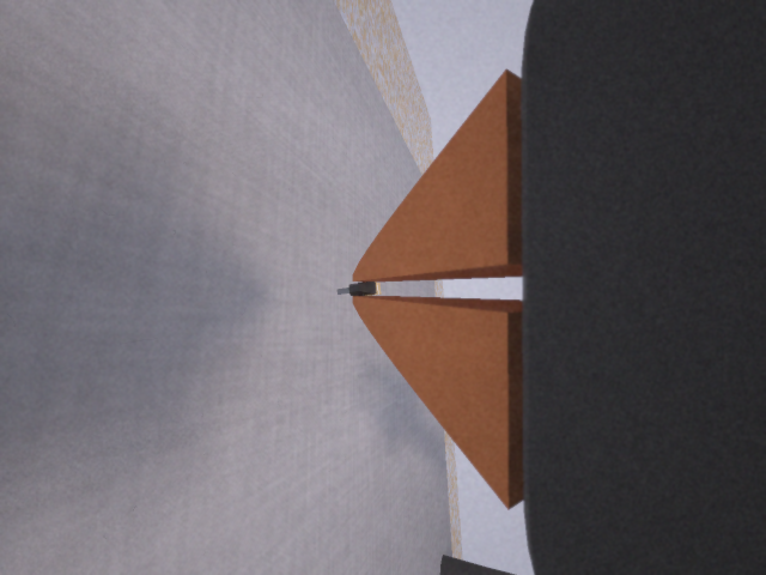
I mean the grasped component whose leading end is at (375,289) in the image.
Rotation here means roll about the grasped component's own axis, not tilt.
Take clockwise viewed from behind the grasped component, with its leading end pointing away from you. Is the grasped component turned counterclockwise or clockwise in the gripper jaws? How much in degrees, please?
7 degrees counterclockwise
